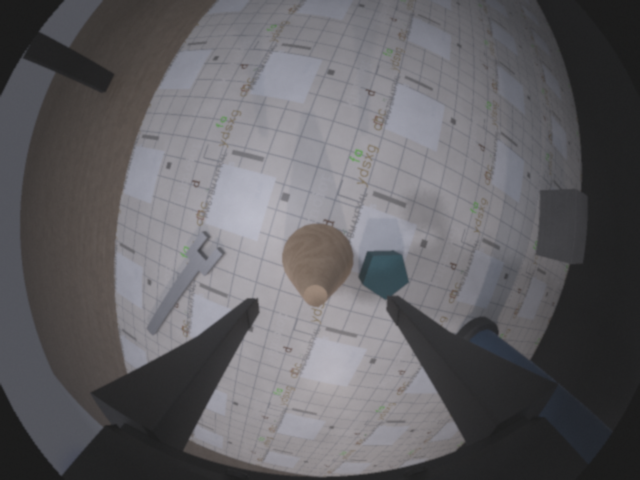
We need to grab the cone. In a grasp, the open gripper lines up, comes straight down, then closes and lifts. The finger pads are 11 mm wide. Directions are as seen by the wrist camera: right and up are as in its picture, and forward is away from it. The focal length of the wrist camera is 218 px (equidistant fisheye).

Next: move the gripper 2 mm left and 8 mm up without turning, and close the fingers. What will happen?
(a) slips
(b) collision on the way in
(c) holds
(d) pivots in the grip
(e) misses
c
